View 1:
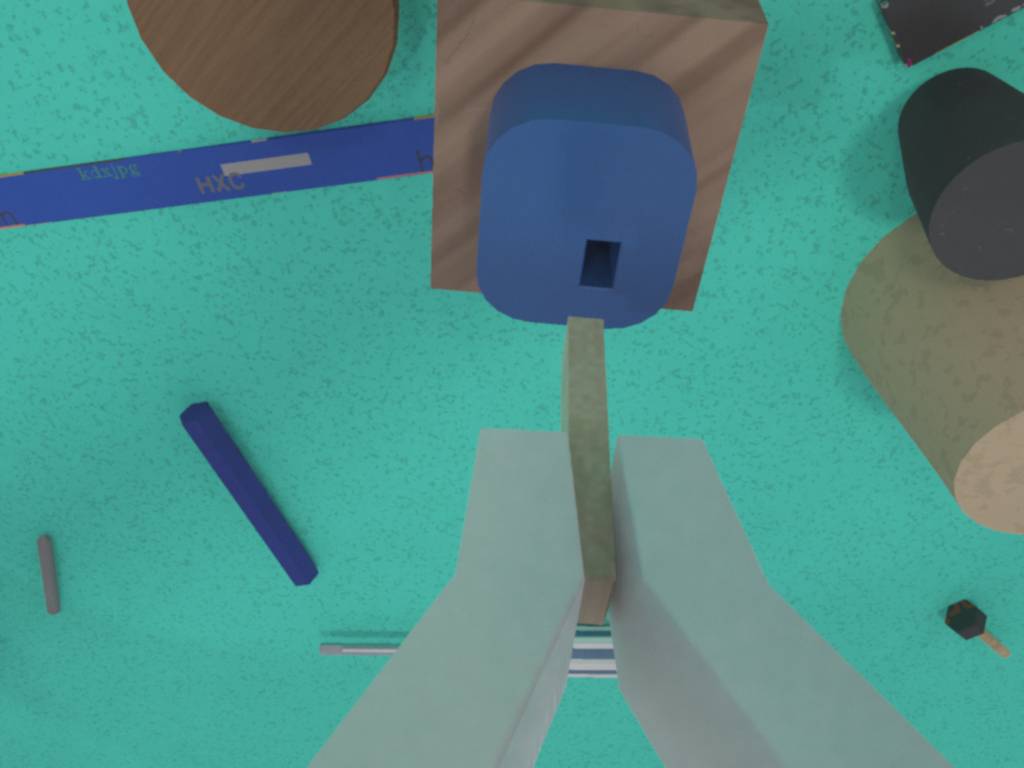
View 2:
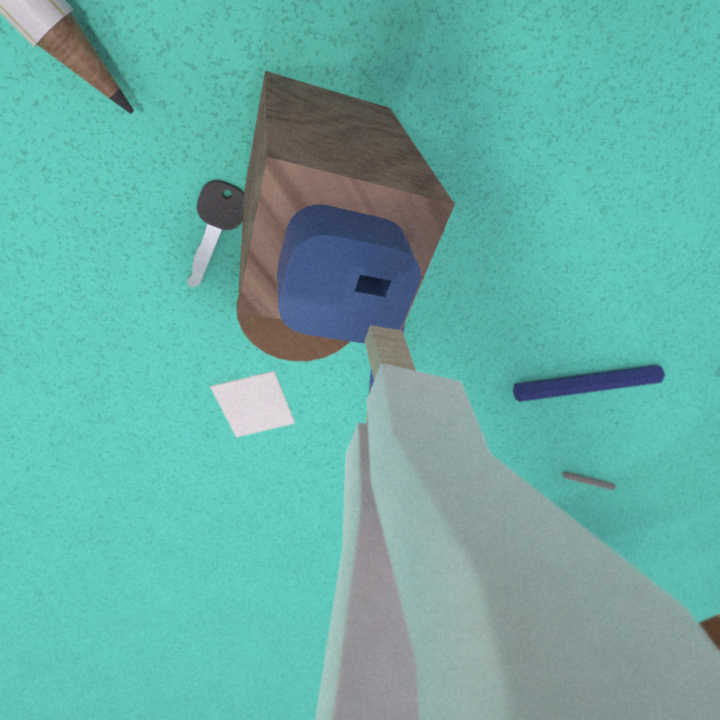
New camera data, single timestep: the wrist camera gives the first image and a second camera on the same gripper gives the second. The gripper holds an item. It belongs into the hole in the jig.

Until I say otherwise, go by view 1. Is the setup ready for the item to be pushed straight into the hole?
No. Move the item 2.8 mm right. Then guide it straight in.

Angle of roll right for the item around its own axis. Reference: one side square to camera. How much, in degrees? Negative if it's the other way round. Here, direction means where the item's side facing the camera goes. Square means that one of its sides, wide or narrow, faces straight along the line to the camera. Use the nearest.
8
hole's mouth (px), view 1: (600, 265)
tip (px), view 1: (581, 339)
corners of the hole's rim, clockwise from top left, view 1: (586, 240), (621, 243), (612, 289), (579, 286)
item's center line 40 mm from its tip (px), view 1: (587, 595)
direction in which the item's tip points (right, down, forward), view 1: [0.04, -0.67, 0.74]
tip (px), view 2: (383, 334)
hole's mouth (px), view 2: (372, 286)
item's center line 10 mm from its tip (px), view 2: (391, 362)
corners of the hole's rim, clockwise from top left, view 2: (360, 275), (391, 281), (385, 297), (354, 291)
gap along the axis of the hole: 16.5 mm
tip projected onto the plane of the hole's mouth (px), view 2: (371, 296)
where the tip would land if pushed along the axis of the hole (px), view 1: (580, 267)
